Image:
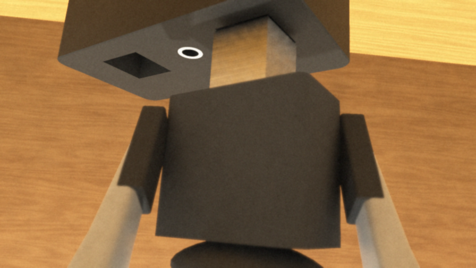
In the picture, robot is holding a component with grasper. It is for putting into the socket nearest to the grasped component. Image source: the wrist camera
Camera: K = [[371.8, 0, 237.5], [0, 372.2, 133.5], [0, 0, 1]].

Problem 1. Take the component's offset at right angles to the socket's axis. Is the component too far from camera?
No
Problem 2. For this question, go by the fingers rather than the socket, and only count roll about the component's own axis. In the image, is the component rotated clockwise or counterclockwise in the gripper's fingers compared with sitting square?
counterclockwise
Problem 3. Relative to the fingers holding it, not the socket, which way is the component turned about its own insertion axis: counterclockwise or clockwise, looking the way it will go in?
Counterclockwise
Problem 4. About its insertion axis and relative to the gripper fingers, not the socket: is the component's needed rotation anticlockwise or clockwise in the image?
clockwise
